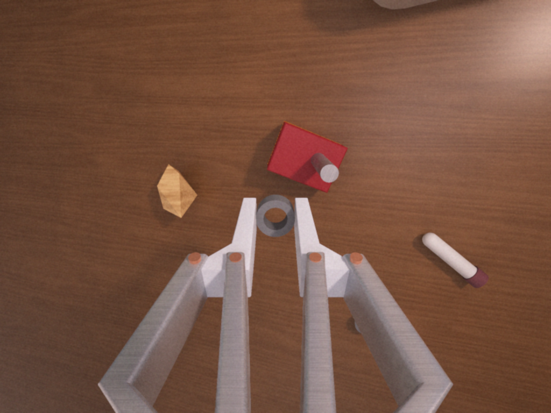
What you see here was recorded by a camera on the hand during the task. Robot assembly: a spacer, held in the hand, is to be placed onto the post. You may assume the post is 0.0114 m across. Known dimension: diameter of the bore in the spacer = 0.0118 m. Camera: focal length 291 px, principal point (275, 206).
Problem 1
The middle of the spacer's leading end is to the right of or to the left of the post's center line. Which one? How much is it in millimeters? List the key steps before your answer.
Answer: Leading end at (275, 212), post at (329, 173)
Gap along the axis ≈ 33.8 mm
Pushed straight on, it lands at (275, 194)
Its miss has a component of 53.4 px left
Scale that way ≈ 1.59 px/mm
Offset = 53.4 / 1.59 = 33.6 mm
Final answer: Left, 33.6 mm

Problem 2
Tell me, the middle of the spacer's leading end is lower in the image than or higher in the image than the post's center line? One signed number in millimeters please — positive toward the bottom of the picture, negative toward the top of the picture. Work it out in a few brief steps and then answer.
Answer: Leading end at (275, 212), post at (329, 173)
Gap along the axis ≈ 33.8 mm
Pushed straight on, it lands at (275, 194)
Its miss has a component of 20.7 px toward the bottom of the picture
Scale that way ≈ 1.55 px/mm
Offset = 20.7 / 1.55 = 13.4 mm
Final answer: +13.4
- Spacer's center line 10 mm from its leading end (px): (275, 218)
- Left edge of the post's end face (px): (320, 173)
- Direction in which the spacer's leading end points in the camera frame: [0.00, -0.32, 0.95]
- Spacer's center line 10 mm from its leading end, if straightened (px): (275, 218)
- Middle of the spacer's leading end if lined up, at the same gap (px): (341, 187)
